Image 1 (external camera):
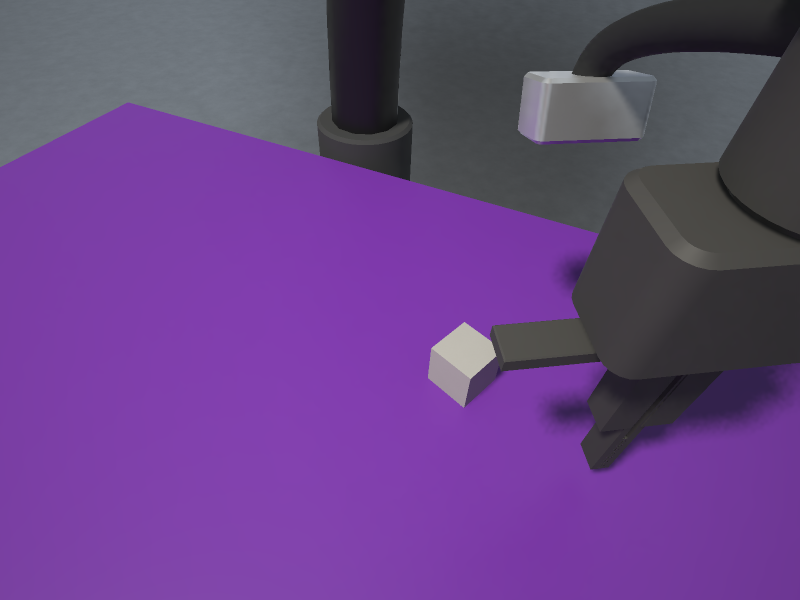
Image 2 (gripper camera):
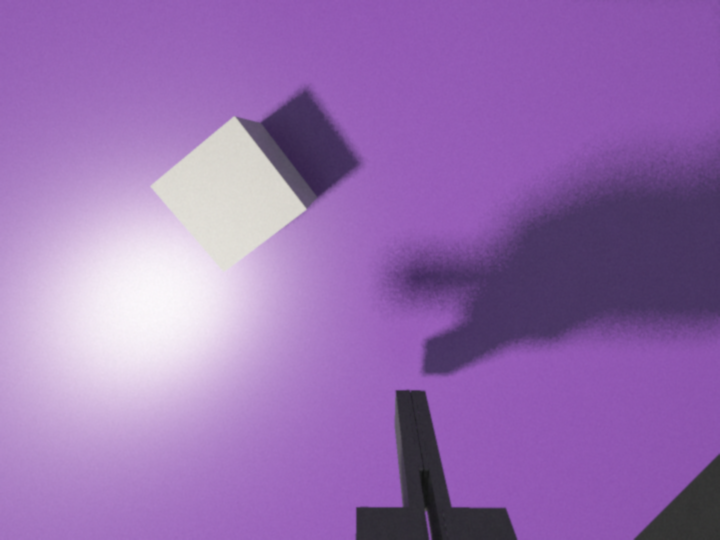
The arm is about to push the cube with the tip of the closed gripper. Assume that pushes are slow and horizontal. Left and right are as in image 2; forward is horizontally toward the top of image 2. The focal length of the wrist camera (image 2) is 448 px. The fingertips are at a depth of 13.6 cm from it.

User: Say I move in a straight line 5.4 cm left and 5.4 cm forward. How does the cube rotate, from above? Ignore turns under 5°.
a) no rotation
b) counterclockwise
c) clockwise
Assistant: c

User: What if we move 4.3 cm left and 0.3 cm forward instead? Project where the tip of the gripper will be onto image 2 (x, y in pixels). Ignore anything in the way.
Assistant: (268, 398)

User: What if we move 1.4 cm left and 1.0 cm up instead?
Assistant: (361, 426)
